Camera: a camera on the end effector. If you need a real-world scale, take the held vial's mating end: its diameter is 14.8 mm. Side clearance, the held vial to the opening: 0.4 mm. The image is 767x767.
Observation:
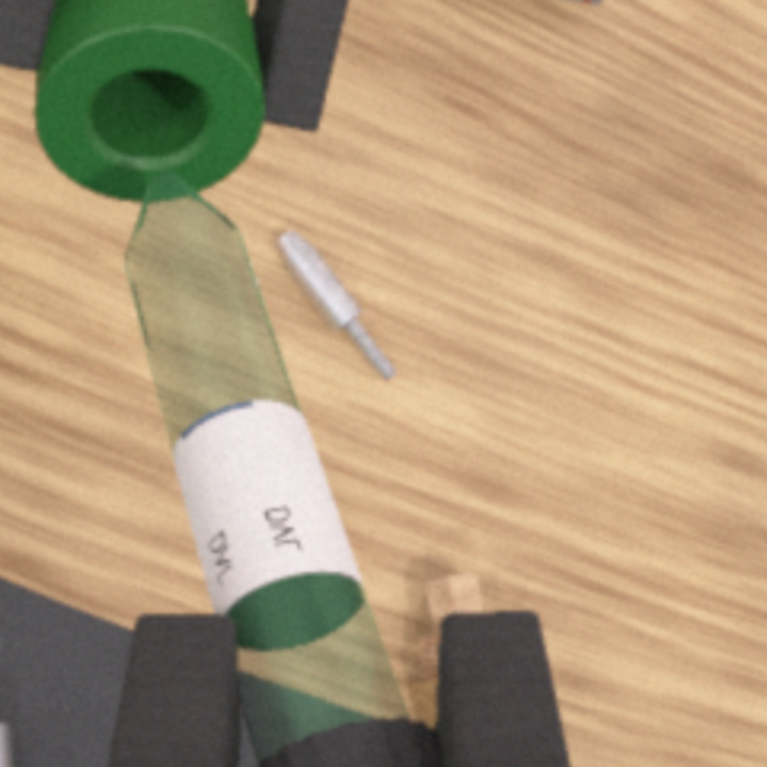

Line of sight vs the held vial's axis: 43 degrees
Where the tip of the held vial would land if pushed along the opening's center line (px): [159, 128]
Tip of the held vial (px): [163, 182]
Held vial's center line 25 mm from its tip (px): [204, 324]
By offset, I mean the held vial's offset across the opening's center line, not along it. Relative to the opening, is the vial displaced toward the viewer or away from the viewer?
Away from the viewer
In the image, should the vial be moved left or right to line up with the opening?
Left
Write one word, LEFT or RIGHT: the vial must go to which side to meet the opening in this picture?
LEFT
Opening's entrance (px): [149, 120]
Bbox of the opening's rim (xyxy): [92, 74, 207, 163]
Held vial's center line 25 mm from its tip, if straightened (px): [174, 327]
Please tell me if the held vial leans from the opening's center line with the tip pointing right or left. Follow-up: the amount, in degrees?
8 degrees left
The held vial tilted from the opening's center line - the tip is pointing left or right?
Left
